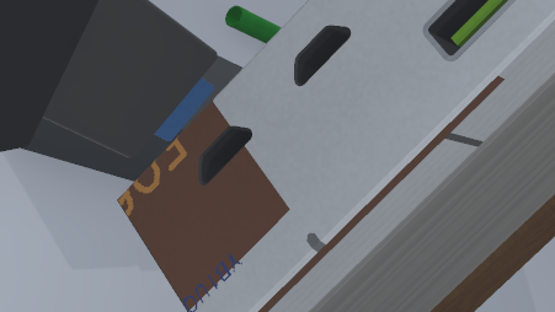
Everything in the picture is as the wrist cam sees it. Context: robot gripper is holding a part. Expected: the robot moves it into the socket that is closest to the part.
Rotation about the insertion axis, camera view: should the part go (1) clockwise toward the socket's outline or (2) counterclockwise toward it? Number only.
1
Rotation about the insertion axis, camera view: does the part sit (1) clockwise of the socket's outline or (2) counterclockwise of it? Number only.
2
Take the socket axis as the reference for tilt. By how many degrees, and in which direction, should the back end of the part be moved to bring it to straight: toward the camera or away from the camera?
3°, away from the camera
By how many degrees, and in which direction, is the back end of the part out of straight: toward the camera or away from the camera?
3°, toward the camera
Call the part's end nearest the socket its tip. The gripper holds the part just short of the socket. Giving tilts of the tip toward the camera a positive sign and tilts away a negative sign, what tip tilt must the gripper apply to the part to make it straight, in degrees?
+3°
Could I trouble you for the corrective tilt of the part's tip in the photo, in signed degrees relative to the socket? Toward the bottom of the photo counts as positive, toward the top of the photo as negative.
-14°
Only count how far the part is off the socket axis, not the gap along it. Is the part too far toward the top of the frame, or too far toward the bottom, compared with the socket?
Too far toward the top
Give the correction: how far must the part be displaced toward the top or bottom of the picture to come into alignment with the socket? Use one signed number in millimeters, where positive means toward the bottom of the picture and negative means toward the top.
+4.4 mm
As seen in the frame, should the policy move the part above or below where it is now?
Below
